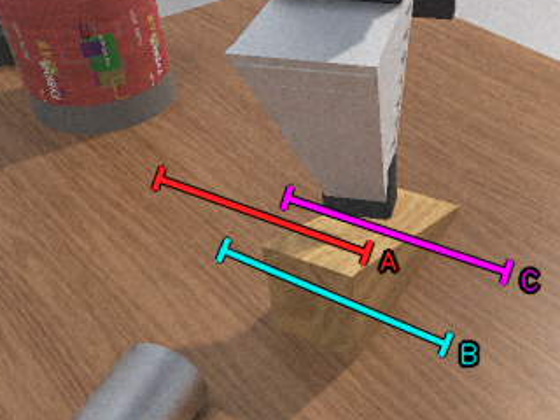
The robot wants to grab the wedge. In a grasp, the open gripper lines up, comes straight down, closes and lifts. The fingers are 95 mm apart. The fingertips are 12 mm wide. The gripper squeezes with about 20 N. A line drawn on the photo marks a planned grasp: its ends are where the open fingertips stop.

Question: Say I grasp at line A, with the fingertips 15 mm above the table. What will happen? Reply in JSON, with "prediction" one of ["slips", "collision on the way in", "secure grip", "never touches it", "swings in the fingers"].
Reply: {"prediction": "collision on the way in"}
